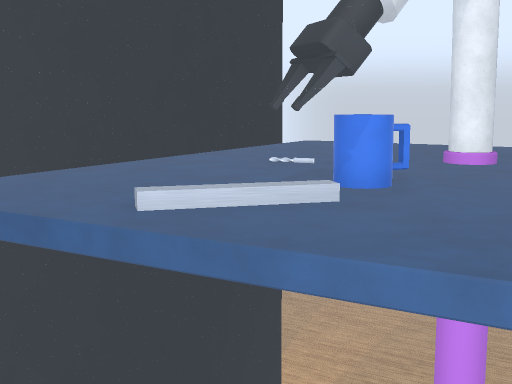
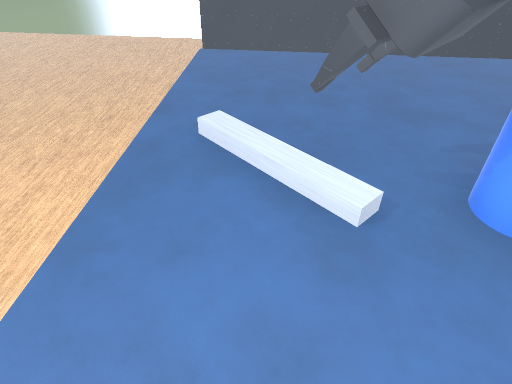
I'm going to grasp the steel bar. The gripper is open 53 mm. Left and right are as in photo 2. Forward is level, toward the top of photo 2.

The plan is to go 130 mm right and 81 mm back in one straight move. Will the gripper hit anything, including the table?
No
